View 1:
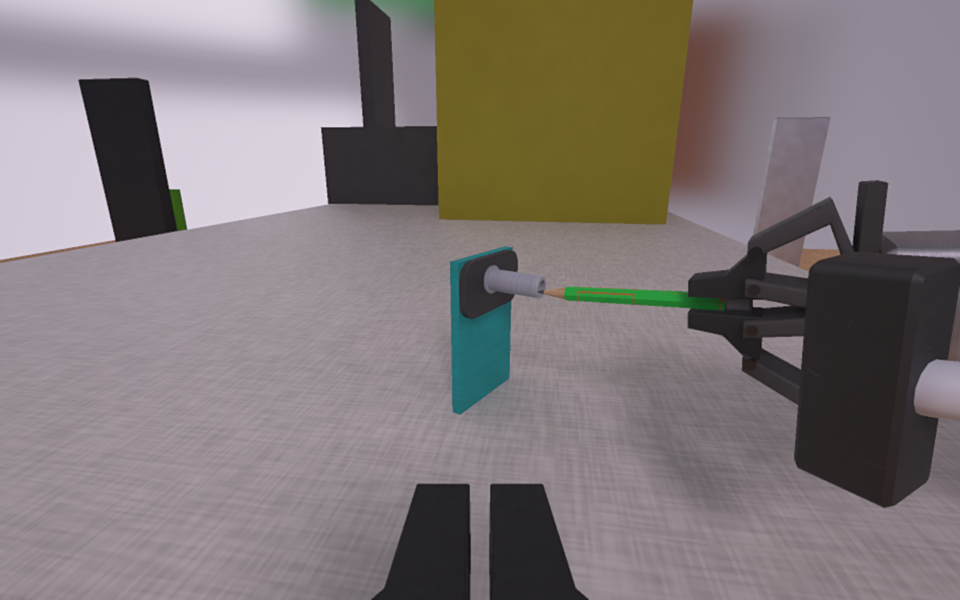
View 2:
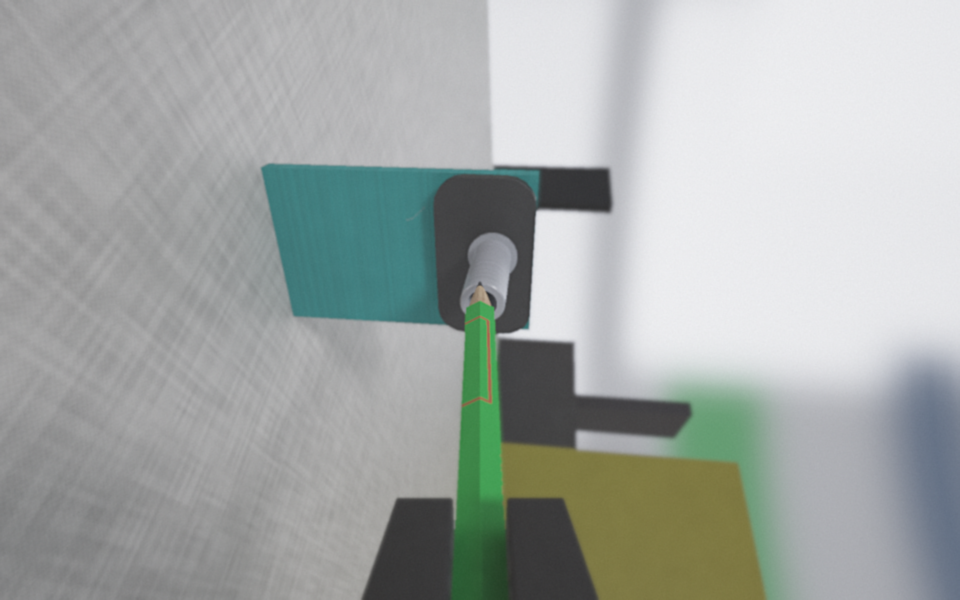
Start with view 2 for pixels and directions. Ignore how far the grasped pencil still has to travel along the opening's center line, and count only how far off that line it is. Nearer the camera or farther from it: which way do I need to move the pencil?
Farther from it.
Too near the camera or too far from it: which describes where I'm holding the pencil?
Too near the camera.
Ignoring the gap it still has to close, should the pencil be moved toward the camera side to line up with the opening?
No
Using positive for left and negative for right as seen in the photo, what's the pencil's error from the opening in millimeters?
+2.0 mm
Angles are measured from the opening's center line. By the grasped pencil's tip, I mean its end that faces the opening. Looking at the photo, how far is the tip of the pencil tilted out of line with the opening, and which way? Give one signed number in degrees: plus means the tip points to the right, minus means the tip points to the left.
-6.2°
